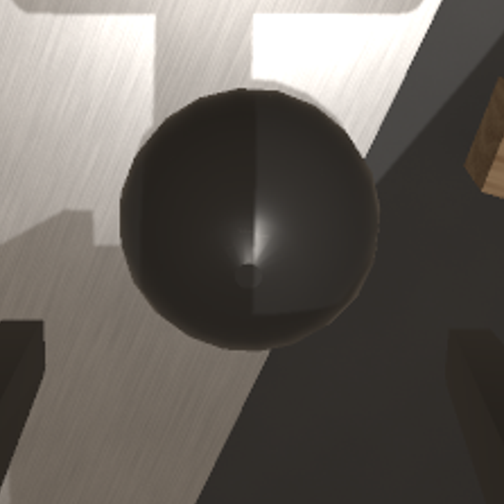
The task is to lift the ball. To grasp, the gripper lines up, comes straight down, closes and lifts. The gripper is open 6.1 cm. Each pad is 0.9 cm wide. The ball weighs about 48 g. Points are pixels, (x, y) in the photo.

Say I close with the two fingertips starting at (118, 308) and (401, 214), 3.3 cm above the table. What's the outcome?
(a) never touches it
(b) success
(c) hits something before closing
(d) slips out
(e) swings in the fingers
b
